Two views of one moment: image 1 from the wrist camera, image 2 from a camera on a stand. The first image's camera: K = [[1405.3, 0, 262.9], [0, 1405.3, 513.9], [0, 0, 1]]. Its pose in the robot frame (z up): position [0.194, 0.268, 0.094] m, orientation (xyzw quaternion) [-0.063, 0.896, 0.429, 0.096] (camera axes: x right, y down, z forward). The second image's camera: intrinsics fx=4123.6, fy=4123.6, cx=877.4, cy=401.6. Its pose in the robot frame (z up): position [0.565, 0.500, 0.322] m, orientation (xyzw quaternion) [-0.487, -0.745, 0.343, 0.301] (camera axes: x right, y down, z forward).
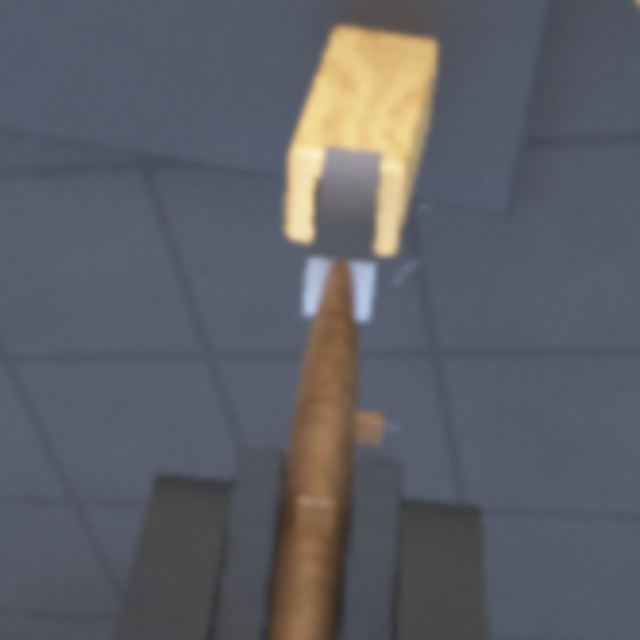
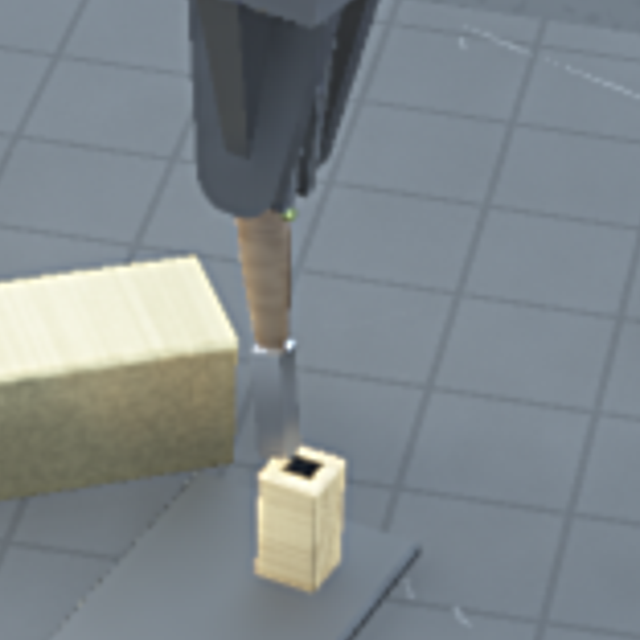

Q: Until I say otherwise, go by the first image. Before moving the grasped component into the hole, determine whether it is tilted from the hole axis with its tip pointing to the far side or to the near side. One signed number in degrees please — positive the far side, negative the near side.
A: 11

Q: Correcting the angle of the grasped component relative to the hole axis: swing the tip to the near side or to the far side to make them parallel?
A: Near side

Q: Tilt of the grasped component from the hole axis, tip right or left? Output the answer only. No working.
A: Left

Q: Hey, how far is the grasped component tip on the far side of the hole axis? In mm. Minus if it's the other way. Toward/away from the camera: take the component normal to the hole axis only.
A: -3.3

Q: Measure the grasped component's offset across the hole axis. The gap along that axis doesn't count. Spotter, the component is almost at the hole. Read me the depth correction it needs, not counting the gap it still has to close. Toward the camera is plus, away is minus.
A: -3.3 mm
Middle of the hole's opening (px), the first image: (342, 206)
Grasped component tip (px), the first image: (350, 173)
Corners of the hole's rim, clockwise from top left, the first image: (314, 176), (376, 186), (370, 235), (310, 225)
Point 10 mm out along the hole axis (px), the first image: (312, 303)
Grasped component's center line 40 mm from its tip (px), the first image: (306, 599)
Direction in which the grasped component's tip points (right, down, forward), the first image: [0.10, -0.66, 0.74]
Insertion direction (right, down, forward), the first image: [0.23, -0.76, 0.61]
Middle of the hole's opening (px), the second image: (302, 467)
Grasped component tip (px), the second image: (279, 453)
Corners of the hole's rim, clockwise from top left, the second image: (294, 452), (326, 463), (310, 482), (278, 471)
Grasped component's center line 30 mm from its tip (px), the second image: (263, 225)
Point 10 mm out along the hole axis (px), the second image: (305, 400)
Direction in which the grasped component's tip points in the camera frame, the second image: [0.00, 0.90, 0.44]
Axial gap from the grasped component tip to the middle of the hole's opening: 0.6 mm
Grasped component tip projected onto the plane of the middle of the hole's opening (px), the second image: (279, 457)
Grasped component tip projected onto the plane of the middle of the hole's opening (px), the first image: (352, 167)

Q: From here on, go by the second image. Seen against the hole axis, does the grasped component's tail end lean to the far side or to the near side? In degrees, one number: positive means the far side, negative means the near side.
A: 11

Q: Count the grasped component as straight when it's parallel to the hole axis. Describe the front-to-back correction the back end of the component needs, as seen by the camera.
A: Leaning toward the camera

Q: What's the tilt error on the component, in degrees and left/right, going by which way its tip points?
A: 6° right
